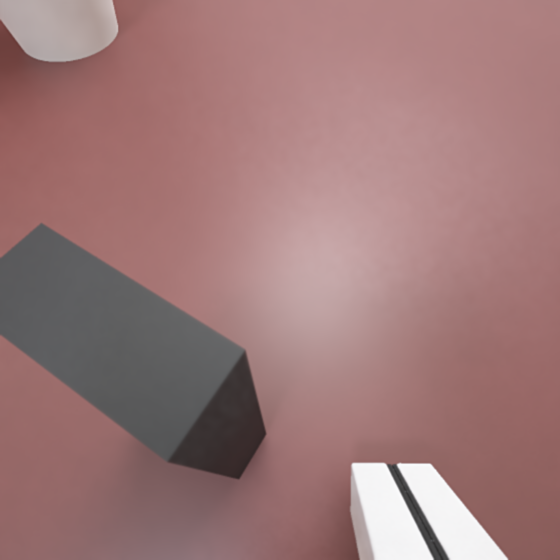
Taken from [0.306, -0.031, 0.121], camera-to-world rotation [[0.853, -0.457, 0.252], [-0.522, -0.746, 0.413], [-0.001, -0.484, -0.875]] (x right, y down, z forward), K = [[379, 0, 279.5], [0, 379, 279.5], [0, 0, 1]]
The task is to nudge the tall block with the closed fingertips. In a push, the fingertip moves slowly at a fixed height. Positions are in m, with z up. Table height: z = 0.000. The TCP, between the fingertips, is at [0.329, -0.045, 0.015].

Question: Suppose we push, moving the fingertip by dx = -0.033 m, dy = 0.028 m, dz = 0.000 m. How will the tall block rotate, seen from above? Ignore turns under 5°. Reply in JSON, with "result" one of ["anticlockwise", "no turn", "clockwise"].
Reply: {"result": "clockwise"}
